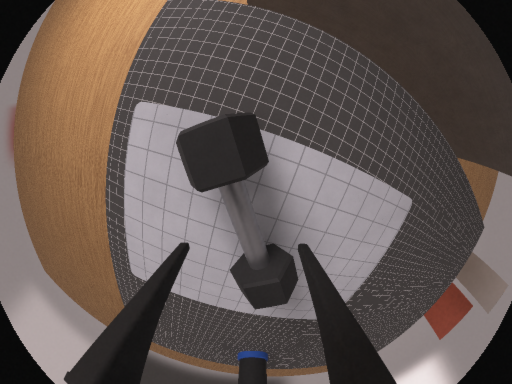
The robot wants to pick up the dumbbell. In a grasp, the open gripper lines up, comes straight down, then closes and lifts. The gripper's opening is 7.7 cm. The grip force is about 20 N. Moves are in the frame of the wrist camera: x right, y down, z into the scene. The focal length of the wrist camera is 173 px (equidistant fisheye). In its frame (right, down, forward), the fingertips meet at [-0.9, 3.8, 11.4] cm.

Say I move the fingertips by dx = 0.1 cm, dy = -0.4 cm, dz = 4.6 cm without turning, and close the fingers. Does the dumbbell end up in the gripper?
No.

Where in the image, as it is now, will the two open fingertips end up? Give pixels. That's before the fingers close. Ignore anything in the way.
[207, 228] and [288, 228]

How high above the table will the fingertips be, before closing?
3.8 cm
